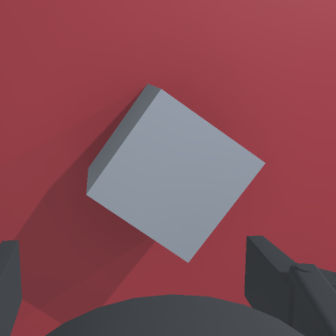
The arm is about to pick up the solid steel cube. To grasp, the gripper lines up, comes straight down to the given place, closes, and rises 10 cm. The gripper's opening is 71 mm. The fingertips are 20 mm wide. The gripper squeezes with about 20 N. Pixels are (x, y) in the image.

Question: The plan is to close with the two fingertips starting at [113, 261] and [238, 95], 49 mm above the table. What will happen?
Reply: The fingers miss it, and close on air.
